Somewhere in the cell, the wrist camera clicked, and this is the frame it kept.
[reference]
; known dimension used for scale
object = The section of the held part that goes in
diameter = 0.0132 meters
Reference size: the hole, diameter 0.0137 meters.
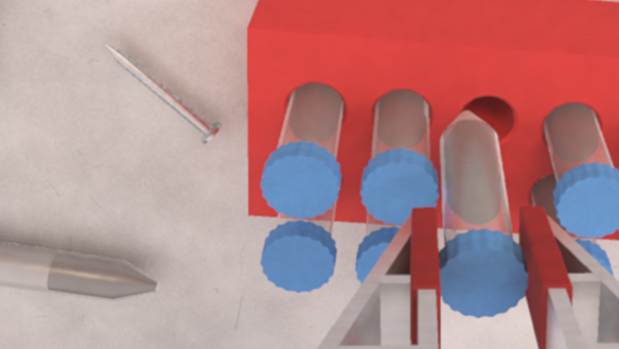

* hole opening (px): (487, 122)
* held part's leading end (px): (466, 116)
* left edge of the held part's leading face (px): (459, 117)
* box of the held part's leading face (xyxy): [459, 110, 473, 122]
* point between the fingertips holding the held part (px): (477, 237)
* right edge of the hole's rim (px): (514, 119)
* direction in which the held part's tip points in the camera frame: [-0.02, -0.48, 0.88]
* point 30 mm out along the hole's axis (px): (497, 195)
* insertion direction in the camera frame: [-0.02, -0.48, 0.88]
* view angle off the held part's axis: 31°
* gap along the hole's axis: 6 mm
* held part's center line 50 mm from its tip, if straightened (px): (480, 256)
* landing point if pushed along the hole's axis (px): (465, 104)
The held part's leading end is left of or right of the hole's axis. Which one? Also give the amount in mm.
left, 5 mm
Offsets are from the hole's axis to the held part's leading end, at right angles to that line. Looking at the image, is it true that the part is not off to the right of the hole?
Yes
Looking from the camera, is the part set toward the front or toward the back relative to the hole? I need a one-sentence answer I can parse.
It is set toward the front.
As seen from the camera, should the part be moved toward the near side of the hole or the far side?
far
